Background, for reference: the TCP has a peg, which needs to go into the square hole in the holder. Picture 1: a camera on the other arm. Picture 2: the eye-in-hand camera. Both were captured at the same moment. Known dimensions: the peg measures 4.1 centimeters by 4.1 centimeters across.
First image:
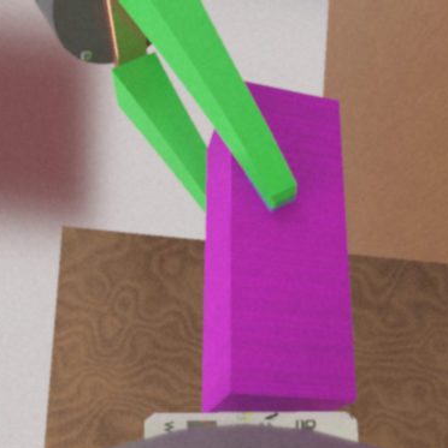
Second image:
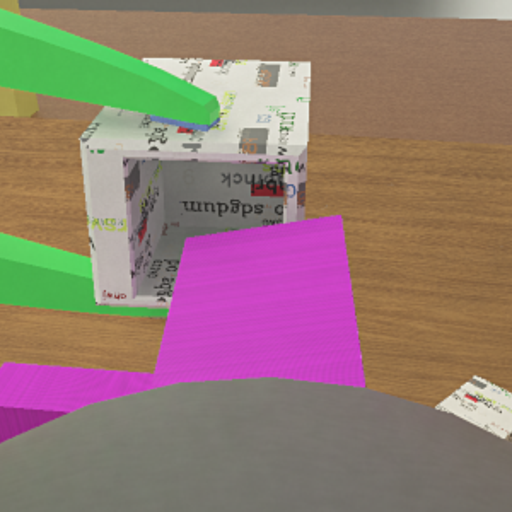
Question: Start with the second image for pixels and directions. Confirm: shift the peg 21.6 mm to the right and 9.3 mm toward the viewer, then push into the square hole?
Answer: No. That move goes the wrong way. Tilt the peg's rear end 2 deg to the left, pivoting on its tip. Twist it 11 deg clockwise, as seen from its rear end. Shift the peg 21.6 mm to the left and 9.3 mm toward the viewer. Then slide it straight in.
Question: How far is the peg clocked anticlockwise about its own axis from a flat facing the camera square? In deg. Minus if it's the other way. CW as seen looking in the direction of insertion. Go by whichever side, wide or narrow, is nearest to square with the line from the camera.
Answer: 11
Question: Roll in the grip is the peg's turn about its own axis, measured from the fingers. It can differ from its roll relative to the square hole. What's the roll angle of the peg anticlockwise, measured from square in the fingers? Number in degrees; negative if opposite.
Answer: 11
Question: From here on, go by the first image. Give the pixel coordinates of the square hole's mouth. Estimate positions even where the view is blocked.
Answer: (241,428)
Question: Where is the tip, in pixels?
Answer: (273,409)
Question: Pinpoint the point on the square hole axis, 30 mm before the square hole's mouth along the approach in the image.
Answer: (240,332)
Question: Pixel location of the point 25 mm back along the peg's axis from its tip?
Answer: (272,339)
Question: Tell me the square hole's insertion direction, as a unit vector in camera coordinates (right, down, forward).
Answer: [0.02, 0.97, -0.23]
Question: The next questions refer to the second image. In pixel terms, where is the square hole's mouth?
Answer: (206,234)
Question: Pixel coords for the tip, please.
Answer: (276,293)
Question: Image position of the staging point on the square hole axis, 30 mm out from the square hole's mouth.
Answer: (191,287)
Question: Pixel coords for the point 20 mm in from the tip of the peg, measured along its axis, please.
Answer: (275,334)
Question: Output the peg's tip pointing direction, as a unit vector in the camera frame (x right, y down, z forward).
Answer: [0.03, -0.50, 0.87]
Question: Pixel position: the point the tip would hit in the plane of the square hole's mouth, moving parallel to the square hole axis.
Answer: (277,278)
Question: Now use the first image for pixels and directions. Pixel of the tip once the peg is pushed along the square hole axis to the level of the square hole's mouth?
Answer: (274,435)
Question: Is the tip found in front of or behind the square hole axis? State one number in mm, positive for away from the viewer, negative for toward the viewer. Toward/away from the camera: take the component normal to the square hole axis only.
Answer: 21.2
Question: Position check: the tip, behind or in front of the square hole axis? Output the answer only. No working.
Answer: Behind
